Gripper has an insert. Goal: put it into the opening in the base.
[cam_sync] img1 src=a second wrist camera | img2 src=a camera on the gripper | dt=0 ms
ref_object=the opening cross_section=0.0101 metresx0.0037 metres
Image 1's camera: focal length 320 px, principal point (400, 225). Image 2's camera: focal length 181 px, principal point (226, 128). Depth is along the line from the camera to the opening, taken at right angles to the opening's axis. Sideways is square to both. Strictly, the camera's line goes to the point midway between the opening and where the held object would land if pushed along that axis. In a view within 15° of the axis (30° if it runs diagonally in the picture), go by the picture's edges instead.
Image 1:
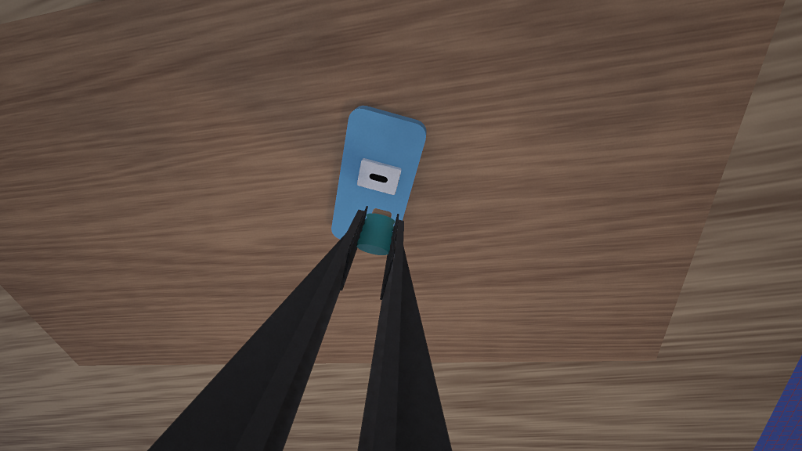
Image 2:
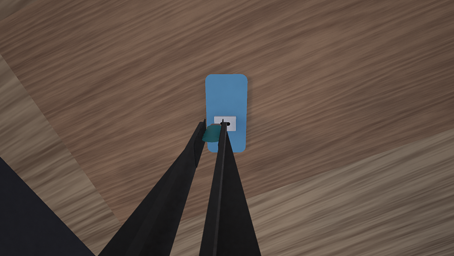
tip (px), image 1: (382, 212)
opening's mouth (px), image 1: (378, 178)
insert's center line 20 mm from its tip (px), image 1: (376, 233)
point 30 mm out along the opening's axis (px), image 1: (367, 202)
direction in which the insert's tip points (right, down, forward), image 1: [0.06, -0.48, 0.88]
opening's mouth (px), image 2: (225, 123)
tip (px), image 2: (215, 125)
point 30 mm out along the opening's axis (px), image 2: (224, 133)
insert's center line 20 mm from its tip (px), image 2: (213, 133)
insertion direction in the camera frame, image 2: [0.01, -0.28, 0.96]
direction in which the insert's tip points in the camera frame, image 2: [0.04, -0.32, 0.95]
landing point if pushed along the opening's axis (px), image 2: (217, 118)
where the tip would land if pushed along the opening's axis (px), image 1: (389, 191)
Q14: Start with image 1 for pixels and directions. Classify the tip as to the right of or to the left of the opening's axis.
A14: right
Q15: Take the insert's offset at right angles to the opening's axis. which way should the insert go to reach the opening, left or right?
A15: left
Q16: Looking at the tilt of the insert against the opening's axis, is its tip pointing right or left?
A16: left
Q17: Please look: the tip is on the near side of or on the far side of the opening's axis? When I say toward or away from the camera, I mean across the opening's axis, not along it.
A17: far side
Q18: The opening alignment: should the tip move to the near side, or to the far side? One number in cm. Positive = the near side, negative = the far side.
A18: 0.48
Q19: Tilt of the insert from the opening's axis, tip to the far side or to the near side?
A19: far side
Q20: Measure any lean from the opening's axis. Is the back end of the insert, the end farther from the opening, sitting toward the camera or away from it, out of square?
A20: Toward the camera
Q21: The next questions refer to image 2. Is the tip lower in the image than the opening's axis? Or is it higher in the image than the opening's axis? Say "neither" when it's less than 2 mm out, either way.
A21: higher
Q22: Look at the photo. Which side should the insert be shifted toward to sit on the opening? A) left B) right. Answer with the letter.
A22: B
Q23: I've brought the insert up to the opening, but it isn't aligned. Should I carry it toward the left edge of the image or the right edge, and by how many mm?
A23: The right edge, 7.3 mm
